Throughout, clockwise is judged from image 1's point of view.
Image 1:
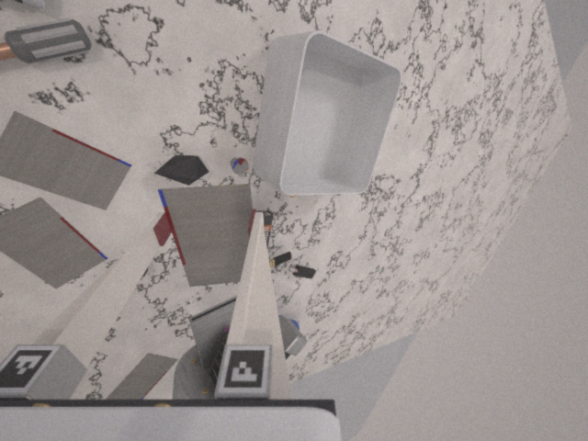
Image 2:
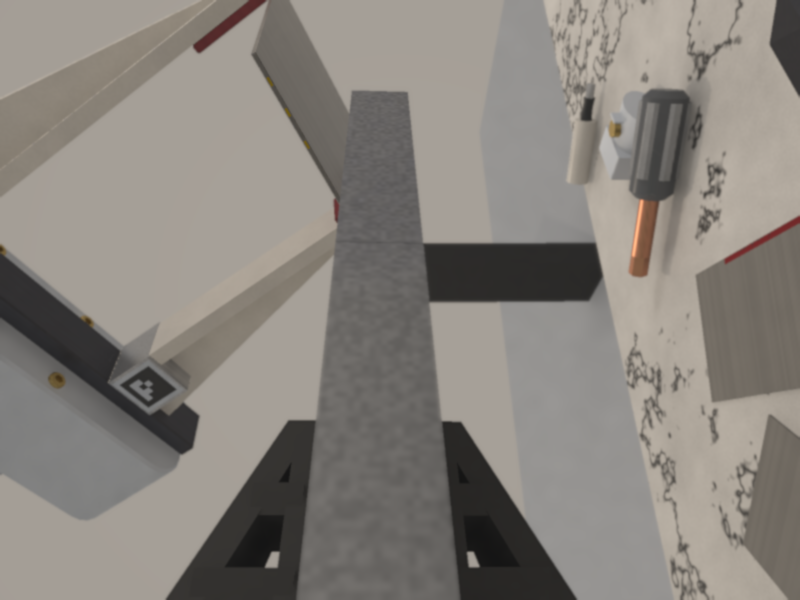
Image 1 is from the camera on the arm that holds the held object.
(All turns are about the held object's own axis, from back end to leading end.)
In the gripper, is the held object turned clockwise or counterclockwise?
Counterclockwise

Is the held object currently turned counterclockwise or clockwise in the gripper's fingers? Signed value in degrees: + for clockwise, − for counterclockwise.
-8

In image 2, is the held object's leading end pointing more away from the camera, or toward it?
Toward
